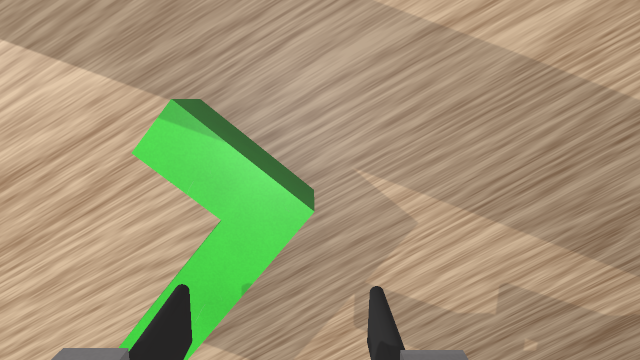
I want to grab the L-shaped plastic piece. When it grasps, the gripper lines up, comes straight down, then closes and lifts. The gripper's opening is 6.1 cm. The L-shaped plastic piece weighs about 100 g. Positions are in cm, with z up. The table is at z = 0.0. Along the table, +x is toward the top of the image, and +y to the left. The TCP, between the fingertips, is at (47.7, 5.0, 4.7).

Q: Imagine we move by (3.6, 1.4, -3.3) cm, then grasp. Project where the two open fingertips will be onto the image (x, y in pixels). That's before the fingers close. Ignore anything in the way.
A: (175, 191) and (324, 193)

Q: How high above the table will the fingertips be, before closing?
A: 1.4 cm

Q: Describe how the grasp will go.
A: It's held firmly, and lifts cleanly.

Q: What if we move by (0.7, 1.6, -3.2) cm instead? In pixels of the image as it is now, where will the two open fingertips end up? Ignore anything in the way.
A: (177, 257) and (320, 258)

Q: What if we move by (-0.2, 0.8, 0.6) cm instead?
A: (163, 329) and (347, 330)
